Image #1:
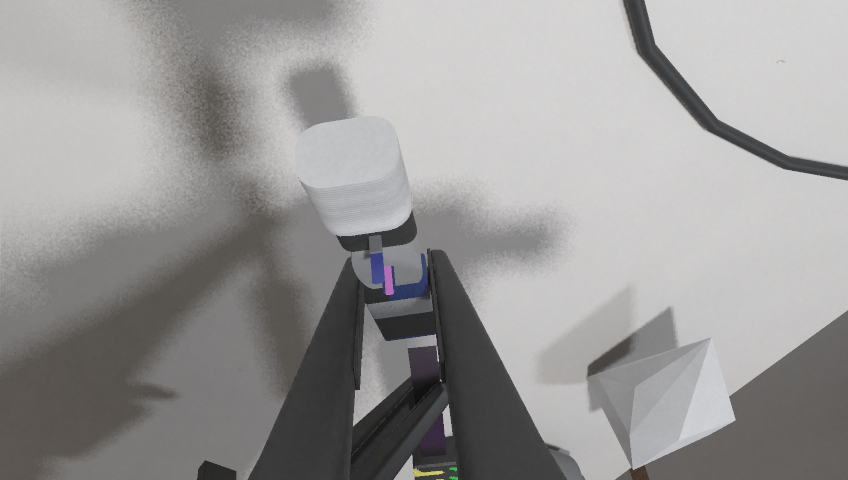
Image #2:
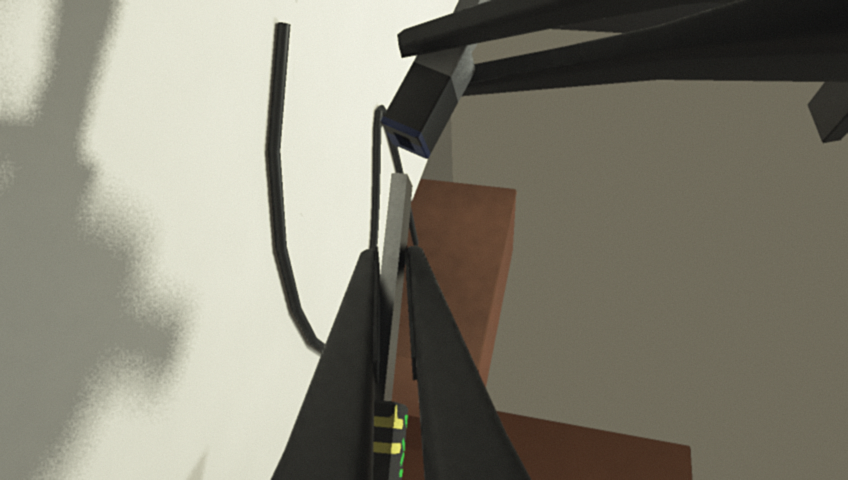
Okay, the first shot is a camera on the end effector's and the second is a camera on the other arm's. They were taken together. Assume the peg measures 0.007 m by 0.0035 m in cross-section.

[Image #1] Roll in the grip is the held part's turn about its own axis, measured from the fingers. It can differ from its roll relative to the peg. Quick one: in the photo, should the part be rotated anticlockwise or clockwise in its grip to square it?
It should be rotated clockwise in its grip.
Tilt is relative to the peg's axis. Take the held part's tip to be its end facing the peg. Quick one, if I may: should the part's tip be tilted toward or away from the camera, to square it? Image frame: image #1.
Toward
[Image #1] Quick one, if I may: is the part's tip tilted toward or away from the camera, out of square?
Away
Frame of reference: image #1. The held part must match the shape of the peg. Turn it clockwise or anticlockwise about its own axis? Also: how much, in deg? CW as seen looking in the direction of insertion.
0 degrees
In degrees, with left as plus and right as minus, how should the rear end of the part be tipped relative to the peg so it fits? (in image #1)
-5°
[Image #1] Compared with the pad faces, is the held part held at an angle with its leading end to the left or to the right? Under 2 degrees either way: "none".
Right
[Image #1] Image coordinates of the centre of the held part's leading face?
[410, 318]
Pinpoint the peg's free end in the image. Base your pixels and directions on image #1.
[421, 341]
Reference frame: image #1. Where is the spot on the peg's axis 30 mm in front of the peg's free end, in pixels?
[410, 246]
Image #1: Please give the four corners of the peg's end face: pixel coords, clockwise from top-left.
[406, 337], [435, 334], [436, 345], [407, 348]
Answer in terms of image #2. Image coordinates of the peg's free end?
[402, 179]
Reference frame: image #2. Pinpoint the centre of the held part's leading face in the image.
[404, 141]
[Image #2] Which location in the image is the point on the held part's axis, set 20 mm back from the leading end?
[445, 65]
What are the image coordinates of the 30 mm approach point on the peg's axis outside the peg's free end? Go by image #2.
[414, 60]
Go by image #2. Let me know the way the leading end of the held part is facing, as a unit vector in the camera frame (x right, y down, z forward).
[-0.46, 0.88, -0.13]
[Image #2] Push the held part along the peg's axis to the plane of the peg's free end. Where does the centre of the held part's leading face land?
[400, 176]
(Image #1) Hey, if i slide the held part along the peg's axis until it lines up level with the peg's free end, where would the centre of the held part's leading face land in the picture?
[413, 342]
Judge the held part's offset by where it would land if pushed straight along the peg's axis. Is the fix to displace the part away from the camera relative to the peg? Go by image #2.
Yes
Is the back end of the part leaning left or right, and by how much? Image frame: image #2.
Right, 22°
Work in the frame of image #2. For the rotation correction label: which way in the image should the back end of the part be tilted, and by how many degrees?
Left, 22°
